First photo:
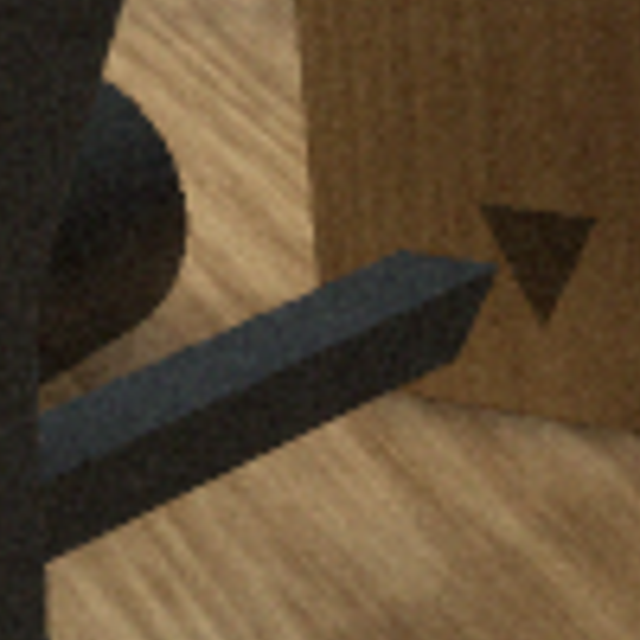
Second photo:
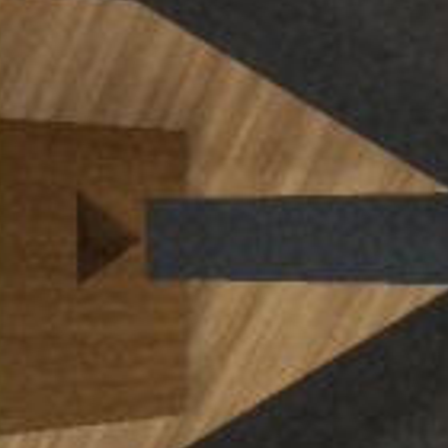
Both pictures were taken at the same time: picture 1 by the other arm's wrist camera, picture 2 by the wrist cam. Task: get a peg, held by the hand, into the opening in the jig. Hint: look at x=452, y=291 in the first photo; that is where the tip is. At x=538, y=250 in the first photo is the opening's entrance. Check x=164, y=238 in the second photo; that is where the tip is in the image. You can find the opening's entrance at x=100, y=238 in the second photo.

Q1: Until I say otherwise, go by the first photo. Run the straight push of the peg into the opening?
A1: Yes. It's lined up and straight, so slide it straight in.
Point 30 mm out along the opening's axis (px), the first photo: x=300, y=364
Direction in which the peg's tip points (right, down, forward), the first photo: [0.58, -0.29, 0.76]
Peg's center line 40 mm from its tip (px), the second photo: x=429, y=238
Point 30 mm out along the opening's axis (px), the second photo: x=280, y=238
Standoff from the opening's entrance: 11 mm
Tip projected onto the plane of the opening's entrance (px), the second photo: x=100, y=238
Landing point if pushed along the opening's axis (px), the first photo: x=538, y=251
